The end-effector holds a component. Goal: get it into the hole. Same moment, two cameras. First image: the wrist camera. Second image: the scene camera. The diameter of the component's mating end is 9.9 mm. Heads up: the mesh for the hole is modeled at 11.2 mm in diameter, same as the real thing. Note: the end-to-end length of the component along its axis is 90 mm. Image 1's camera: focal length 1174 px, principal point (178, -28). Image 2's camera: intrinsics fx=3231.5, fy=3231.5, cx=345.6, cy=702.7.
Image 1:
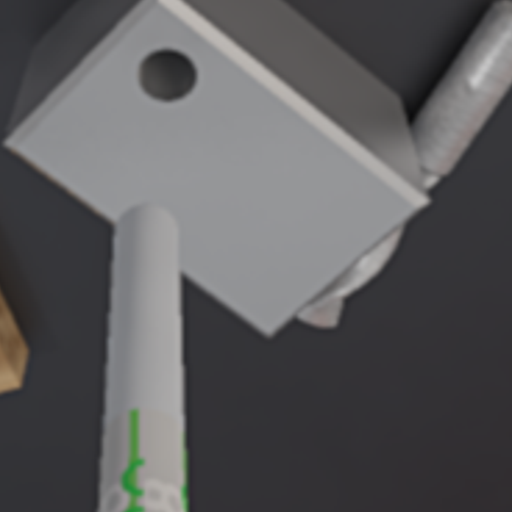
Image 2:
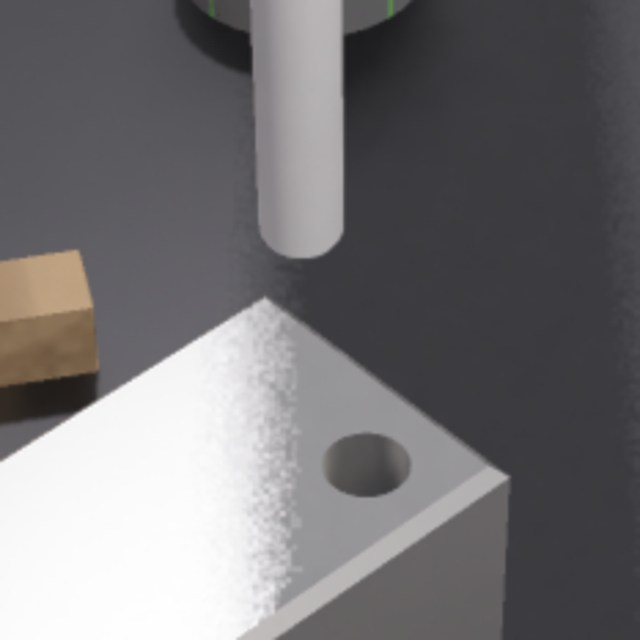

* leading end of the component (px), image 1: (146, 227)
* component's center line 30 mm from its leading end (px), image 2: (296, 33)
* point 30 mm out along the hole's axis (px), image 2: (367, 286)
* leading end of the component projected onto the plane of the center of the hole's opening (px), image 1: (157, 112)
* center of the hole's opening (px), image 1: (167, 75)
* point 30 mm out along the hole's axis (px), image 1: (160, 164)
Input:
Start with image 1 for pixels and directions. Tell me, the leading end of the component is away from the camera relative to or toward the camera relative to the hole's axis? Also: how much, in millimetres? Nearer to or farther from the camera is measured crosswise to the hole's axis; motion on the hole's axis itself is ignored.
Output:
away, 8.0 mm
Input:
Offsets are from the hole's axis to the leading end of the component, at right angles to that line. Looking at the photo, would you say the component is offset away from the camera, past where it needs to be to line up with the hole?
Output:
Yes
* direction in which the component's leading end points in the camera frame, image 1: [-0.02, -0.39, 0.92]
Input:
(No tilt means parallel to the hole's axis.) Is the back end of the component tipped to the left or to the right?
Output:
right
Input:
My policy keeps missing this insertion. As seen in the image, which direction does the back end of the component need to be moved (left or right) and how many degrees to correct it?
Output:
Left, 3 degrees
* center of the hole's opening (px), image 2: (366, 464)
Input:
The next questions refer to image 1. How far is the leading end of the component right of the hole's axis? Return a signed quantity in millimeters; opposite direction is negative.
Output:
-1.3
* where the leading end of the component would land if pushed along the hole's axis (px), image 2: (305, 449)
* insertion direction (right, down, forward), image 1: [0.03, -0.40, 0.92]
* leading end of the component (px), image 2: (301, 231)
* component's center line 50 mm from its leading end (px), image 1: (143, 474)
